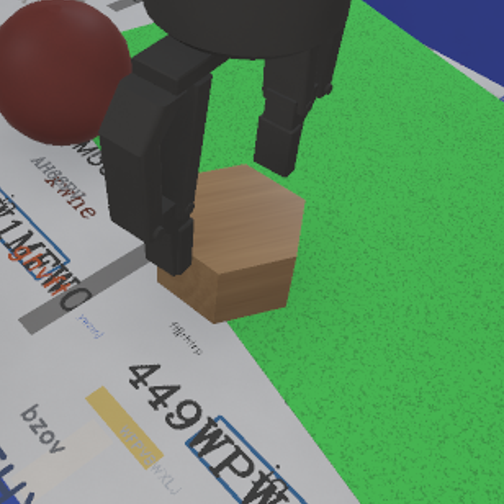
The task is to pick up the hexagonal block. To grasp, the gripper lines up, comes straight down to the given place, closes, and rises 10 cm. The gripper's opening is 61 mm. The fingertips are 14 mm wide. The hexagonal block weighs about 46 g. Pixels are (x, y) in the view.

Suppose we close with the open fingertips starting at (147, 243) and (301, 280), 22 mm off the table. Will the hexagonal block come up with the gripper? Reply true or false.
true
